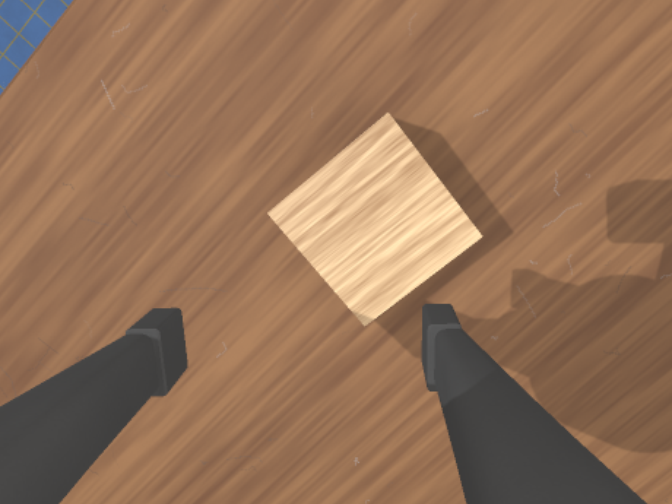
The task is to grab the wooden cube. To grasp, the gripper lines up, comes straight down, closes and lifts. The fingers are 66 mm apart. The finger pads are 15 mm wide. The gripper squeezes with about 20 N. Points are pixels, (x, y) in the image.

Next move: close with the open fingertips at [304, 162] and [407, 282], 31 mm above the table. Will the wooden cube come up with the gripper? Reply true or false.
true
